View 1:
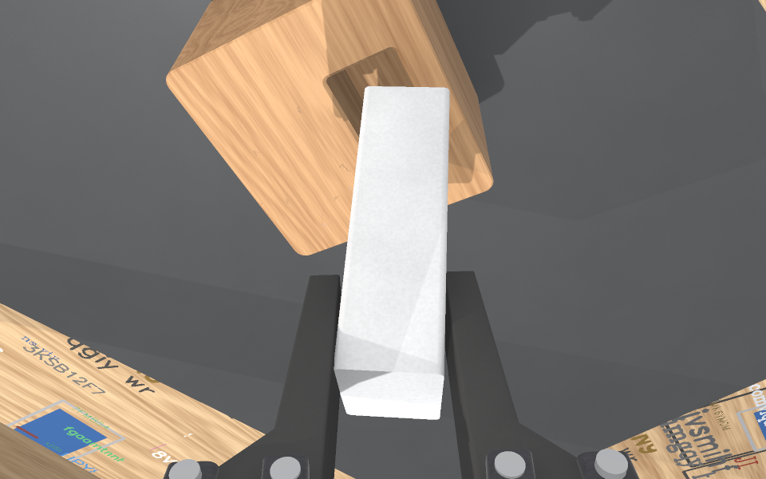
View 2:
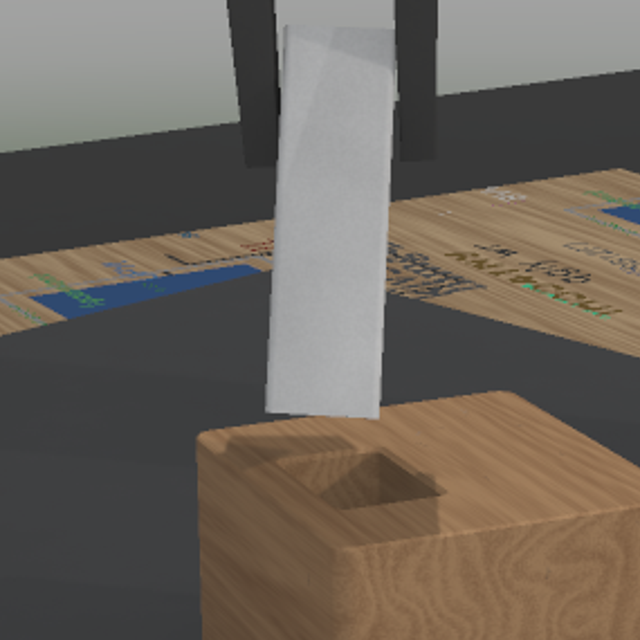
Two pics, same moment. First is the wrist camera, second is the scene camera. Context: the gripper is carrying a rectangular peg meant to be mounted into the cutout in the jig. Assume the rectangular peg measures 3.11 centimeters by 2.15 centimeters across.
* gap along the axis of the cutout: 13.0 mm
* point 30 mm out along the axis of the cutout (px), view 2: x=357, y=328
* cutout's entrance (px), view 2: x=360, y=476
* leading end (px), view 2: x=323, y=415
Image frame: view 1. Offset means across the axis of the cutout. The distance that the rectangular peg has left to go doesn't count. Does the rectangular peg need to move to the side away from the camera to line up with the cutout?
Yes
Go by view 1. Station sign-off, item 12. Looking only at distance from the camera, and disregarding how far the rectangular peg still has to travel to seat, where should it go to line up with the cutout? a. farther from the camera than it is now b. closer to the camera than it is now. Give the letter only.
a
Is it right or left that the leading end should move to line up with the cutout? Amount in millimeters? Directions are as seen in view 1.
left, 6.8 mm
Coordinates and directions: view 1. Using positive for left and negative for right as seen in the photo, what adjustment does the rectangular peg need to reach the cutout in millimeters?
+6.8 mm
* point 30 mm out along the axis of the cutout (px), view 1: x=381, y=170
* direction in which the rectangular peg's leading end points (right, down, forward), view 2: [-0.06, 0.99, -0.10]
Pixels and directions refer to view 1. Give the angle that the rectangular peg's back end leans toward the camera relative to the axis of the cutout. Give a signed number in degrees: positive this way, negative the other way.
-18
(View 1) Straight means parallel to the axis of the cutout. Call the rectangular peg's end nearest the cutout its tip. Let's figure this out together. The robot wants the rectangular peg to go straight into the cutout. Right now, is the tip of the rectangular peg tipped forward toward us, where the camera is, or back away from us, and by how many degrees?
Forward toward us, 18 degrees.
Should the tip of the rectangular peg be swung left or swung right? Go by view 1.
It should be swung left.
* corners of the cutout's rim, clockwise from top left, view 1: x=323, y=80, x=394, y=48, x=439, y=139, x=374, y=164
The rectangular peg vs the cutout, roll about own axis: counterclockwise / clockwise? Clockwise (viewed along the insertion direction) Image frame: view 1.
clockwise
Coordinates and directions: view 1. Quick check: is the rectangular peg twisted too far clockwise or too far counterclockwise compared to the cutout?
clockwise
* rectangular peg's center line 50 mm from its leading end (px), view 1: x=397, y=294
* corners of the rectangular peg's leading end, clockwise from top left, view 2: x=264, y=412, x=379, y=418, x=379, y=419, x=271, y=412
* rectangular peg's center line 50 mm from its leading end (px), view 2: x=335, y=159
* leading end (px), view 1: x=407, y=128
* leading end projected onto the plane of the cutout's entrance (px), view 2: x=324, y=479
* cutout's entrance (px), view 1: x=383, y=110
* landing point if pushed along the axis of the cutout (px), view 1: x=407, y=104
